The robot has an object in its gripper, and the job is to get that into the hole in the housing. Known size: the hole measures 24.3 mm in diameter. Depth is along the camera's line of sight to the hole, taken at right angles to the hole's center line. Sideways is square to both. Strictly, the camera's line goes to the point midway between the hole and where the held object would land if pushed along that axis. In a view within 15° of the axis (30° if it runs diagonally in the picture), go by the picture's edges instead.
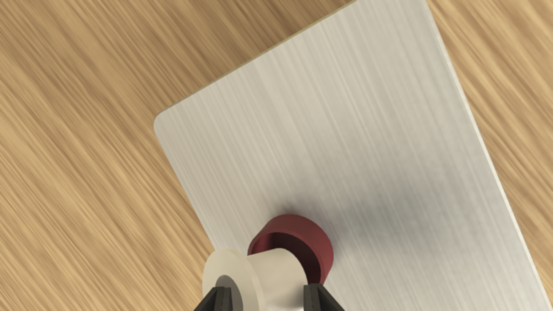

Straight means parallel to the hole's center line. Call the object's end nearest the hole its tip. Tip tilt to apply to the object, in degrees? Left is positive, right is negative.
+30°
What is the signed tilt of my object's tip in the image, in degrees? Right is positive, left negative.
30°
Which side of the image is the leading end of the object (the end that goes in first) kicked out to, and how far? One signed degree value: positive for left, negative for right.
-30°
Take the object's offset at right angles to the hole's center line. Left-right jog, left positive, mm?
2.6 mm
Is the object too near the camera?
No
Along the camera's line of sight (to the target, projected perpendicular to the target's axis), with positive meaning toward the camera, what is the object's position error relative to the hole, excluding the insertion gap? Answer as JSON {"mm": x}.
{"mm": -0.8}
